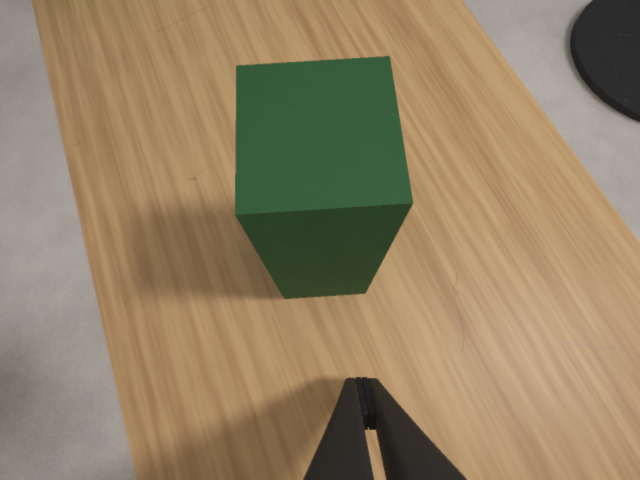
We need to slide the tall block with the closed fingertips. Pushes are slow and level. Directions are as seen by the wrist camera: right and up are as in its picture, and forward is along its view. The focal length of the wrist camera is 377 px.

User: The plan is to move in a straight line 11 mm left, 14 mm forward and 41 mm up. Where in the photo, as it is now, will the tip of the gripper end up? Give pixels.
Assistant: (327, 262)

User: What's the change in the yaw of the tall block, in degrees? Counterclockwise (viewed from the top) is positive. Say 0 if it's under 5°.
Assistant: 0

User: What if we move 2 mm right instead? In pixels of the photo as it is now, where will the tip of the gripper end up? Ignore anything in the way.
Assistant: (367, 383)

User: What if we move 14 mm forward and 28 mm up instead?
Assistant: (357, 296)
